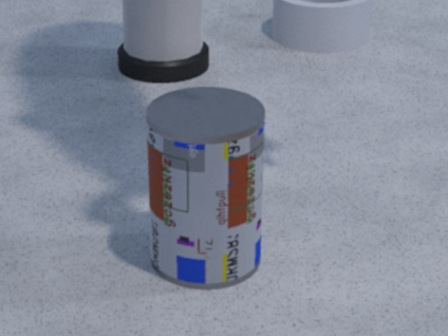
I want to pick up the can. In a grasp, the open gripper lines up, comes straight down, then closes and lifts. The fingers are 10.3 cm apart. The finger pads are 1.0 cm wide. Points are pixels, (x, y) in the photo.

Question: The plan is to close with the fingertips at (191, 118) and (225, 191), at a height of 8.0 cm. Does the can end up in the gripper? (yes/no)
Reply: yes
